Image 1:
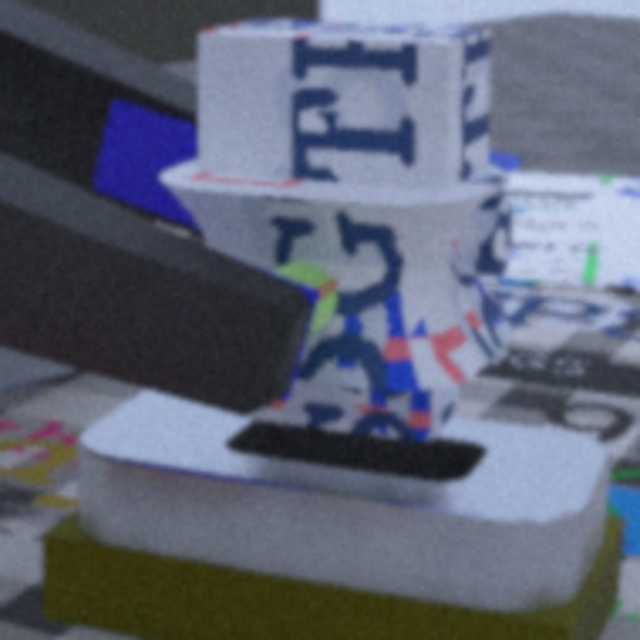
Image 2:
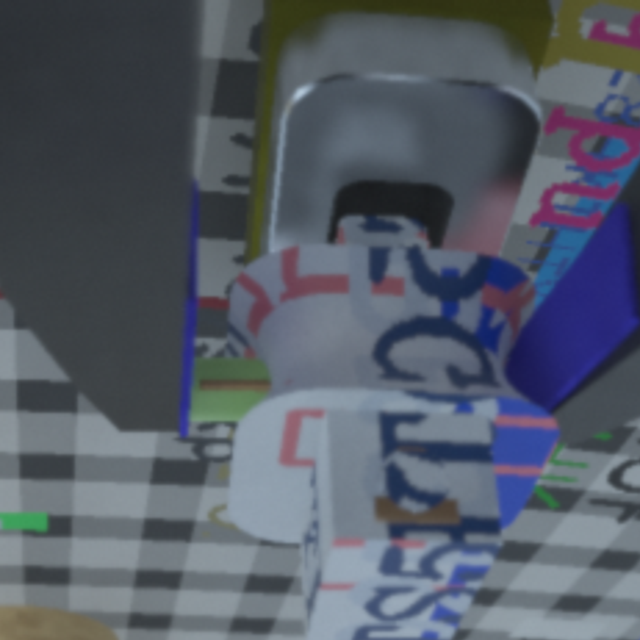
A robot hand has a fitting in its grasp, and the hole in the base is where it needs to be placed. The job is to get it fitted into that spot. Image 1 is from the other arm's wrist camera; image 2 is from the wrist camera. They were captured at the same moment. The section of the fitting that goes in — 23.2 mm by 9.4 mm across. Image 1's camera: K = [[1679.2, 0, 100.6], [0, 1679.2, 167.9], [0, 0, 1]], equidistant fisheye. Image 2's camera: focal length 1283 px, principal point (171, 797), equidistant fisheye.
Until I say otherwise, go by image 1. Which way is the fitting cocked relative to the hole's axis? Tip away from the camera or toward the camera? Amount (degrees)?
0°

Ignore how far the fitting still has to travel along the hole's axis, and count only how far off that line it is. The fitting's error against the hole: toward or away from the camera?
Toward

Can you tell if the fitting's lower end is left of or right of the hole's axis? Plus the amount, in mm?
left, 1.5 mm

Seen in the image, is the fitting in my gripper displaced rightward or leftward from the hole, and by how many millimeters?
Leftward, 1.5 mm

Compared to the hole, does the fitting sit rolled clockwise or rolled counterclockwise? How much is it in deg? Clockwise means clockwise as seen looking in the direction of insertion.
0°

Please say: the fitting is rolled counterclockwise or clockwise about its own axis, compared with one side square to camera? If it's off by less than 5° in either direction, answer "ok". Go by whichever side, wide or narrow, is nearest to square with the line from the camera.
clockwise

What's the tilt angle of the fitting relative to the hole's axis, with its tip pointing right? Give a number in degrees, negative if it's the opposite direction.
0
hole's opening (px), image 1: (355, 447)
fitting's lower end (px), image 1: (342, 415)
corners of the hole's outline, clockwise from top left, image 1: (220, 449), (263, 414), (488, 444), (458, 483)
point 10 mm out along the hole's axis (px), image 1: (358, 358)
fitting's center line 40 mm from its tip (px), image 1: (346, 35)
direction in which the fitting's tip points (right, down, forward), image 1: [0.02, 0.98, 0.18]
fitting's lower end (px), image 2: (369, 278)
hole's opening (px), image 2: (381, 257)
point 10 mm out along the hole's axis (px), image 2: (388, 325)
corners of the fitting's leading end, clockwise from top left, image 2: (341, 215), (423, 219), (393, 334), (320, 331)
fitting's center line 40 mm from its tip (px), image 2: (395, 593)
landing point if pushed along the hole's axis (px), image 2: (366, 251)
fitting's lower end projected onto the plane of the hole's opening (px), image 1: (341, 452)
